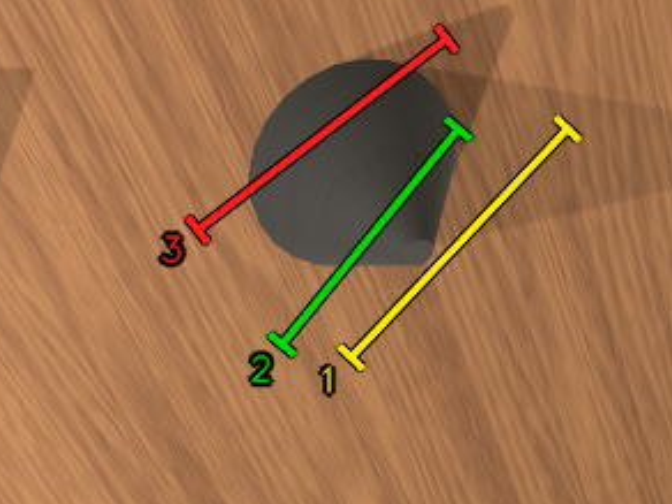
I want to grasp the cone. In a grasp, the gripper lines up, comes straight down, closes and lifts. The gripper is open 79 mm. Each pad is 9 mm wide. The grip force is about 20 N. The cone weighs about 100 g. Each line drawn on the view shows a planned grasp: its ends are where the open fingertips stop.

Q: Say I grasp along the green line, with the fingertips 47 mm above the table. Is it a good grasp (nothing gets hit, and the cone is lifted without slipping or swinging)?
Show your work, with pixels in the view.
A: Open fingertips: [282, 344] and [458, 129]
Way in: clear.
The fingers overlap it by 33 mm from their tips.
Width at the pads: 31 mm
Once gripped, the pads press on it about 20° from head-on.
Weight: about 100 g
Center of mass: [367, 188], 1 mm horizontally from the middle of where it's gripped
The pads can hold that.
Answer: Yes
